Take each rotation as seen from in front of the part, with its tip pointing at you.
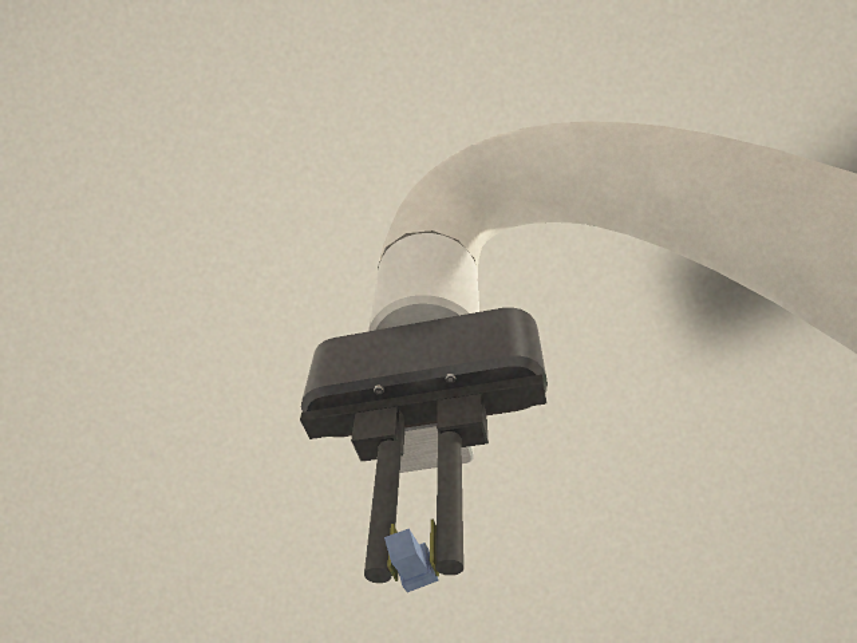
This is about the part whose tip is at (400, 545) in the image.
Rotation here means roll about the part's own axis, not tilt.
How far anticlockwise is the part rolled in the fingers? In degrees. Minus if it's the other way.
+15
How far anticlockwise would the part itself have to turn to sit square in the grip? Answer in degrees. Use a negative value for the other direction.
-15
